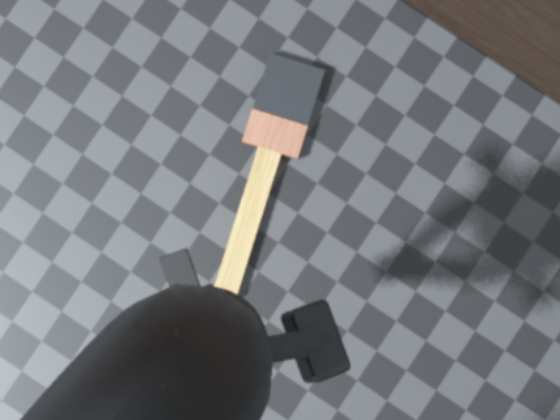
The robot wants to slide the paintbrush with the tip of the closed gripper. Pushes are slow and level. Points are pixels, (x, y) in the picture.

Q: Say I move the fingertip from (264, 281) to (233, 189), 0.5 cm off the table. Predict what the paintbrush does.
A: It slides, and turns clockwise by about 25° (seen from above).
